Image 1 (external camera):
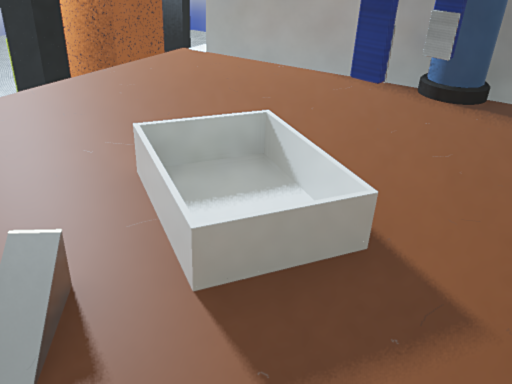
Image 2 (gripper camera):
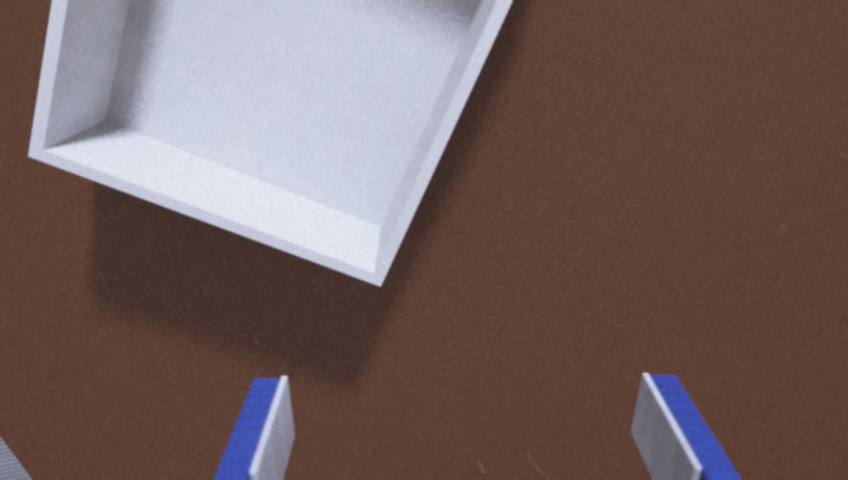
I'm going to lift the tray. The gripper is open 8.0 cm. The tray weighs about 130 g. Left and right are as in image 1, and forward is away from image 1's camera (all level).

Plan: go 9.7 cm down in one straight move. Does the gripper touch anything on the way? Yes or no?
Yes
